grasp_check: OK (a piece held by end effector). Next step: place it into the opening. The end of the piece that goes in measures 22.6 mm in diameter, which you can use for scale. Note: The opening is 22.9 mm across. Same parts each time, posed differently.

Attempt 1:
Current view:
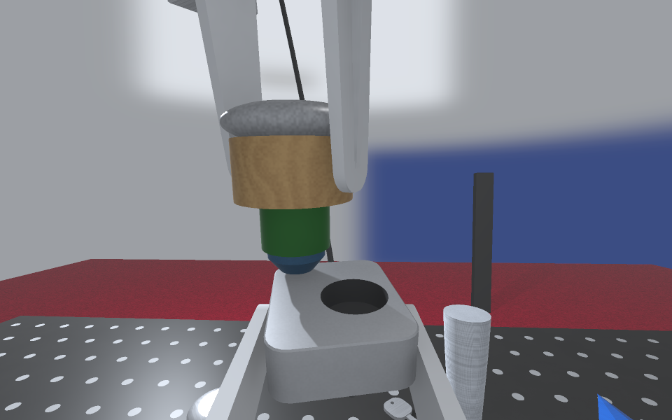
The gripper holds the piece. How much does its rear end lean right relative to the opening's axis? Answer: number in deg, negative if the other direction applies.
+0.5
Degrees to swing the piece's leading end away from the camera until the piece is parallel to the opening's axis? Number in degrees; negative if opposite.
+2.2
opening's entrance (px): (354, 294)
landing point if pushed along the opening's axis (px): (297, 271)

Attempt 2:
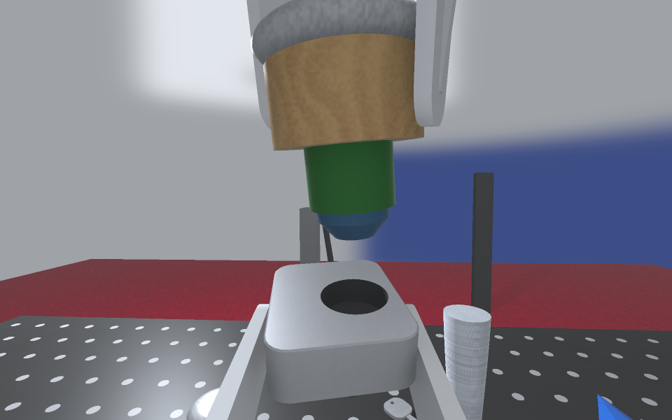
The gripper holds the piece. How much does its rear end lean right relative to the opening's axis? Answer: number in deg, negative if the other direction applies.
-4.2
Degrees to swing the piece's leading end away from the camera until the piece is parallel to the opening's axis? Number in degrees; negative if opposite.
+2.1
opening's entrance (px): (354, 294)
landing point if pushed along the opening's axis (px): (354, 294)

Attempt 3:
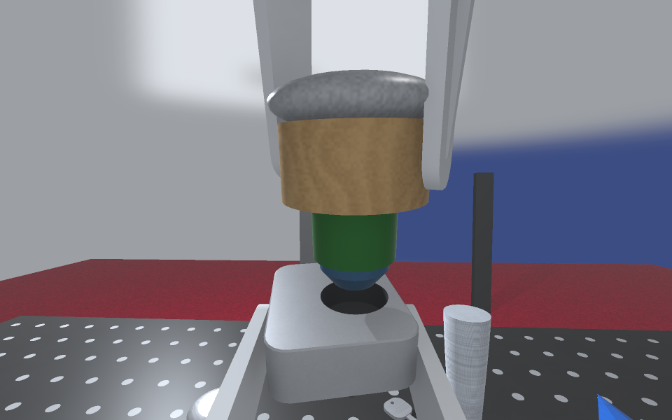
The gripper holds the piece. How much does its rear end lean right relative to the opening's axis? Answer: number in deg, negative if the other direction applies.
0.0
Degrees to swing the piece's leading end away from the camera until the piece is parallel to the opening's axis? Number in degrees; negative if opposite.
0.0
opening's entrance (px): (354, 294)
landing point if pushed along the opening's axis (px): (354, 294)

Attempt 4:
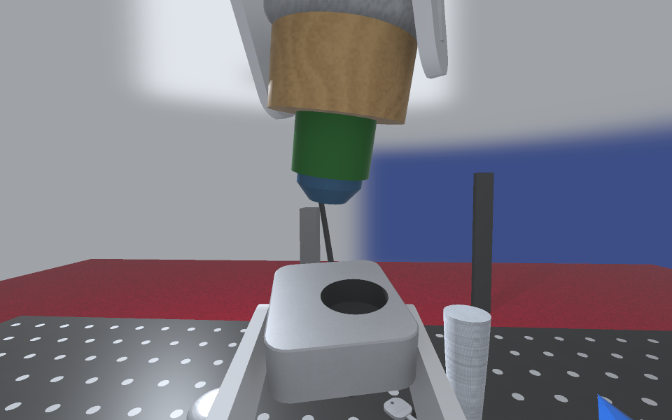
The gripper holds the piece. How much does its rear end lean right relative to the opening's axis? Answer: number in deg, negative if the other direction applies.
+7.3
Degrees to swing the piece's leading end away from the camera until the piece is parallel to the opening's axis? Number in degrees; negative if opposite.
-1.2
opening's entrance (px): (354, 294)
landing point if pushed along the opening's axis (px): (329, 278)

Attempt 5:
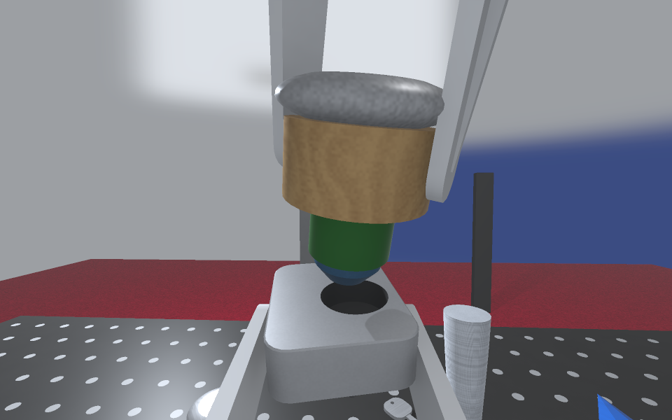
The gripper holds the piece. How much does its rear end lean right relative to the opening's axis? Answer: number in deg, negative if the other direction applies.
+5.9
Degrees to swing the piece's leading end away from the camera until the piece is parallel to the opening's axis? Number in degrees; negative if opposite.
-6.1
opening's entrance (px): (354, 294)
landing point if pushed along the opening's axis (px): (346, 290)
